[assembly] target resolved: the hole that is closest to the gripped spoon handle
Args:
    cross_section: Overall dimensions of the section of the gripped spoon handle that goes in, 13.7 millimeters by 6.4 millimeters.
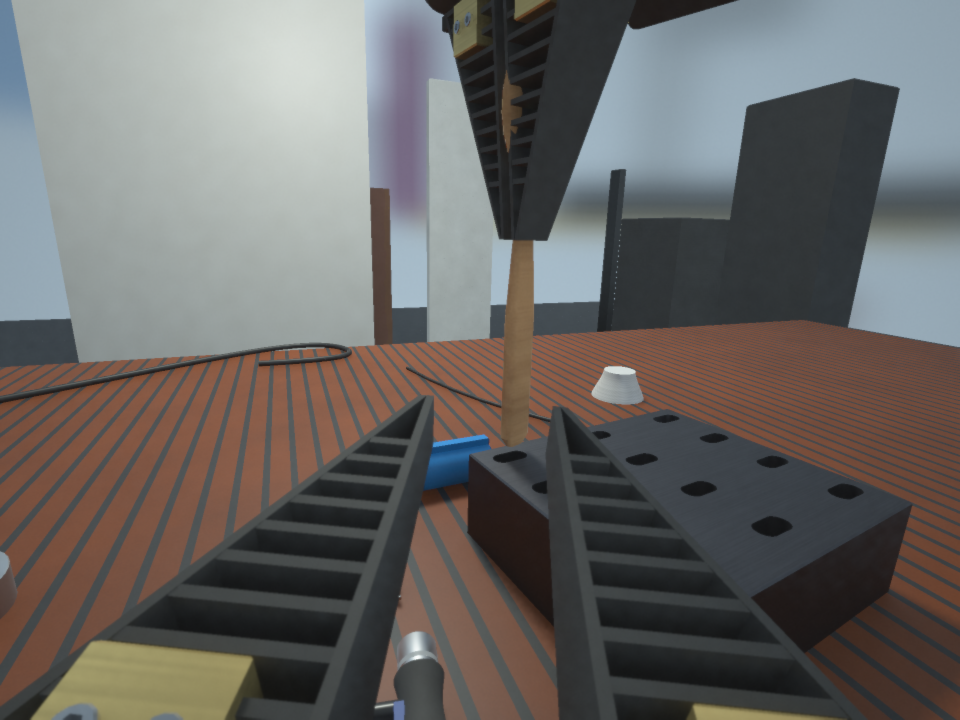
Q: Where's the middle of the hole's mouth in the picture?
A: [510, 456]
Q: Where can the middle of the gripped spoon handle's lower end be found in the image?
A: [513, 443]
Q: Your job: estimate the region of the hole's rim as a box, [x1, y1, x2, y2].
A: [492, 450, 527, 462]
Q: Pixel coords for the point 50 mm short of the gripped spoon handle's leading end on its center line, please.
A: [519, 323]
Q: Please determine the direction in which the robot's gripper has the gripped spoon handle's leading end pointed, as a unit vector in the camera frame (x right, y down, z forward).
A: [-0.03, 0.97, 0.25]
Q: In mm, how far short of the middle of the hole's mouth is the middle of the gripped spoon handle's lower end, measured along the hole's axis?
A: 4.1 mm
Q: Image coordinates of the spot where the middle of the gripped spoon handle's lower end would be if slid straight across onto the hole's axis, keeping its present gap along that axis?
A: [510, 447]
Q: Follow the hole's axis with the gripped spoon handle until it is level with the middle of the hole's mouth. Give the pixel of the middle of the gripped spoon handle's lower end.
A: [513, 452]
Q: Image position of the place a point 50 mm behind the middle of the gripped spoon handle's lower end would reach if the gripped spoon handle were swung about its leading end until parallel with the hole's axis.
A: [519, 323]
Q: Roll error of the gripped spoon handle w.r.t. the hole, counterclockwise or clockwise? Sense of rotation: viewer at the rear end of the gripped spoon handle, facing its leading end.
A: counterclockwise
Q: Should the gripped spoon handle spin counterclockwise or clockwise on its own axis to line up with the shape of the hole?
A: clockwise
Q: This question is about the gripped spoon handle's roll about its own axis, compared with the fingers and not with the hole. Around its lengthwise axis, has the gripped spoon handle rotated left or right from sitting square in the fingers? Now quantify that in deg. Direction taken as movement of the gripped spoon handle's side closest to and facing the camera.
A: right, 16 degrees
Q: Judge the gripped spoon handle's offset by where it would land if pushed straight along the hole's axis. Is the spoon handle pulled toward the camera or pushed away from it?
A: pushed
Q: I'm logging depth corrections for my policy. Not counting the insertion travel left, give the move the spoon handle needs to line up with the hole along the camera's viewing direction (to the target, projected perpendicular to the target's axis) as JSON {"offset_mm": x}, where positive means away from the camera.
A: {"offset_mm": -3.9}
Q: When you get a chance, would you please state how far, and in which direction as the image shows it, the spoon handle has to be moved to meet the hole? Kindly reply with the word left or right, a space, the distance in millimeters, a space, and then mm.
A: left 1.3 mm
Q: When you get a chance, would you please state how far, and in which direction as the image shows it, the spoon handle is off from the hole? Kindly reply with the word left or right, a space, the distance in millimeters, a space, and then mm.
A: right 1.3 mm
